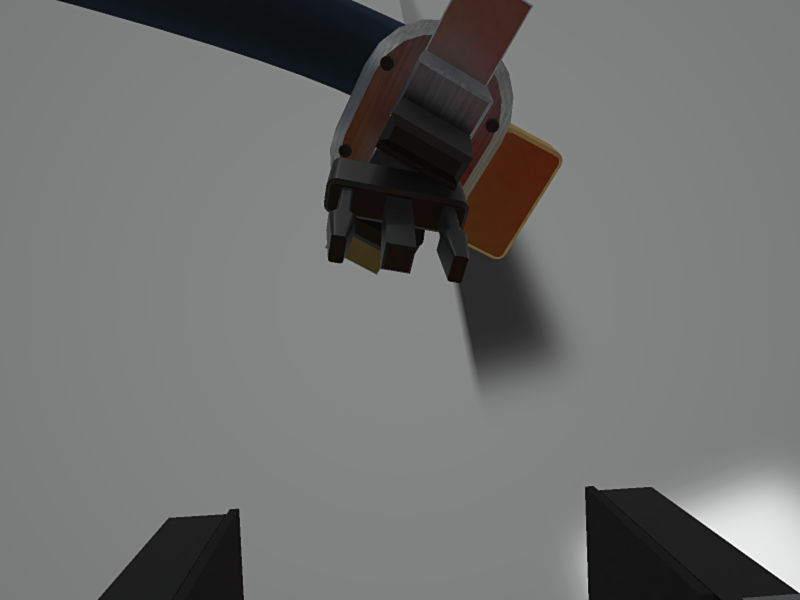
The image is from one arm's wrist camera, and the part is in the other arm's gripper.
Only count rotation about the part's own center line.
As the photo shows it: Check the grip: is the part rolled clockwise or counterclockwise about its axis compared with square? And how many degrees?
counterclockwise, 17°
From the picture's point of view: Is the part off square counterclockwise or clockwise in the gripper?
counterclockwise
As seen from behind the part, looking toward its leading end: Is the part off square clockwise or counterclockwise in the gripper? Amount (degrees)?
clockwise, 17°
